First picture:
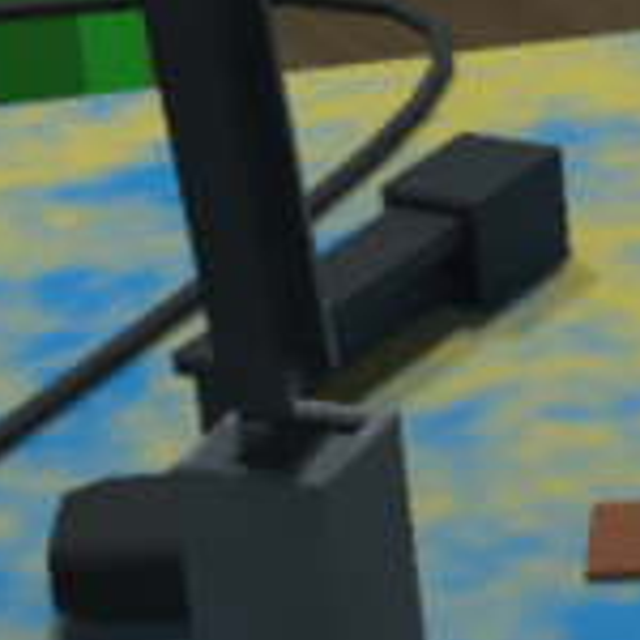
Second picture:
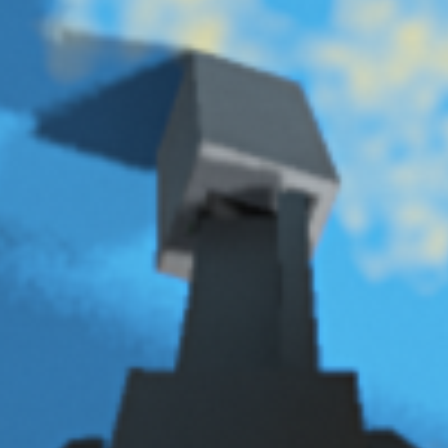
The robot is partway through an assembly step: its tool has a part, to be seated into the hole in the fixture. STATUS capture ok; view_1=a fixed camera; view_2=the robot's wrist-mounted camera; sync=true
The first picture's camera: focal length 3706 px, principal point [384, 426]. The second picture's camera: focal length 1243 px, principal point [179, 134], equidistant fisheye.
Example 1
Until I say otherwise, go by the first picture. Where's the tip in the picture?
[273, 395]
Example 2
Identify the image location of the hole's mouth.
[285, 437]
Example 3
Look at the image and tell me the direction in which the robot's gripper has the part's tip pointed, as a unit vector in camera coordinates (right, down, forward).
[0.16, 0.85, 0.50]
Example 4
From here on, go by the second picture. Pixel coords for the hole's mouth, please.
[248, 229]
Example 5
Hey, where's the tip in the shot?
[253, 238]
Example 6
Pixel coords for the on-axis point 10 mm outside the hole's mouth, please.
[253, 261]
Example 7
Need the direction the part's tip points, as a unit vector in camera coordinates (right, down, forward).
[0.07, -0.26, 0.96]
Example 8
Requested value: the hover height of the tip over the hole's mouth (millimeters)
4.8 mm
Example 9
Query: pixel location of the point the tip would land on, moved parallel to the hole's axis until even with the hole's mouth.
[250, 223]
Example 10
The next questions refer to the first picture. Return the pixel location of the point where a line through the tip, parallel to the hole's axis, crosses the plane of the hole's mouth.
[278, 436]
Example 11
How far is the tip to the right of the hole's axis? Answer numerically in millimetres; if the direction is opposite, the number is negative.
-0.7
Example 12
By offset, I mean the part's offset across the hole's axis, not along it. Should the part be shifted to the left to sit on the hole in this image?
No
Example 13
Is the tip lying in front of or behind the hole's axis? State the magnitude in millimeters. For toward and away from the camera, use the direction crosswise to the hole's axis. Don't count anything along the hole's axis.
behind, 0.5 mm
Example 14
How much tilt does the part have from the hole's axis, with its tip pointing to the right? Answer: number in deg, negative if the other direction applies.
3.4
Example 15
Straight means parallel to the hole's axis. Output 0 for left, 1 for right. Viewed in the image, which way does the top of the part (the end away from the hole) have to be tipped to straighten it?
1
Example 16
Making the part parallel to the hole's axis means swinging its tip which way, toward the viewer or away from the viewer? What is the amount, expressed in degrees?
toward, 4.0°
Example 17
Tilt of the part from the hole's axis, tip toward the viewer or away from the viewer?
away
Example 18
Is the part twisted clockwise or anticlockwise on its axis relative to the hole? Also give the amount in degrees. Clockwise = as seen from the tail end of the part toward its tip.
anticlockwise, 19.5°
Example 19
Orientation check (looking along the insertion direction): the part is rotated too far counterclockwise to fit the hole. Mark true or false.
True
